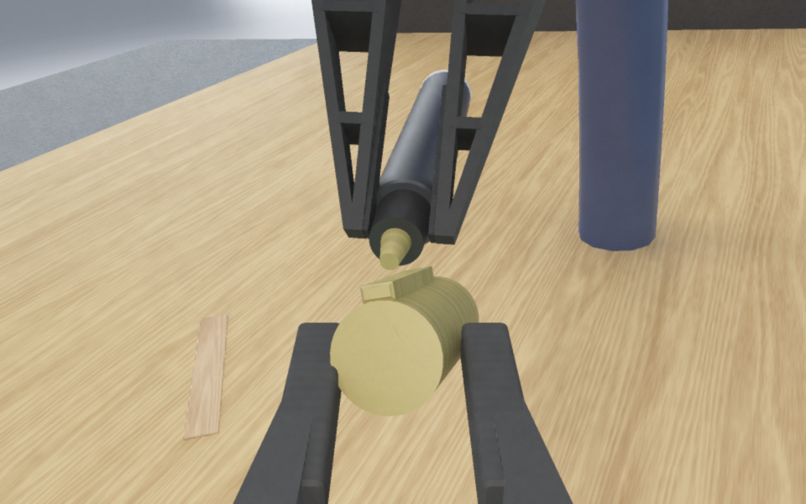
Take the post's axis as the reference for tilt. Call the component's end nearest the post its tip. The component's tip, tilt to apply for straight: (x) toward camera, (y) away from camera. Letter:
x
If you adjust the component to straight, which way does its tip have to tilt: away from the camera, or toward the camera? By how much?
Toward the camera, 24 degrees
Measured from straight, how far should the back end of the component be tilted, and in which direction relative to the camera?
24°, away from the camera
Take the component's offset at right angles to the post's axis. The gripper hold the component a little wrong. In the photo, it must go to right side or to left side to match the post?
Left side
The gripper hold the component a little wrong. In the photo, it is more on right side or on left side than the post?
Right side
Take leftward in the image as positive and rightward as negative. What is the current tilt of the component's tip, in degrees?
-11°
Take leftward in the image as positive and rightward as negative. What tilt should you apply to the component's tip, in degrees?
11°
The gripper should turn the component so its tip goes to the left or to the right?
So the tip goes to the left.
